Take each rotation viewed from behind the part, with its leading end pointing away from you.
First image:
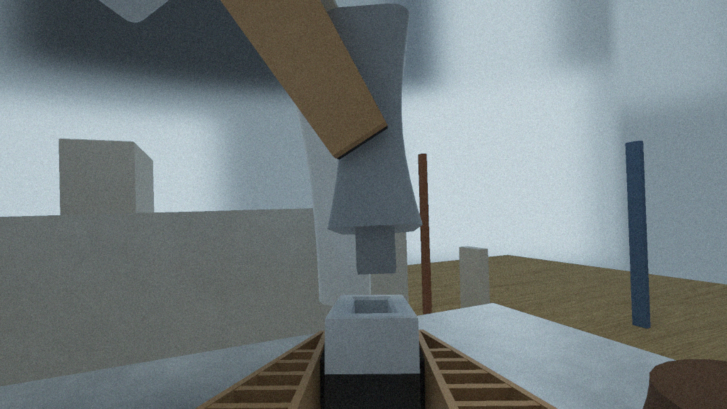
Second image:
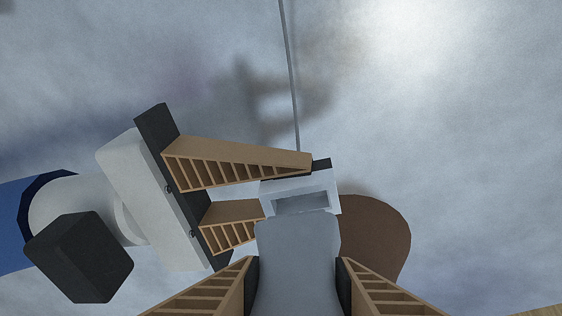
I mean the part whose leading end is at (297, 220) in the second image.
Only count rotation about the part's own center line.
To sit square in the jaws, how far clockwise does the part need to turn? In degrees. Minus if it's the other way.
+10
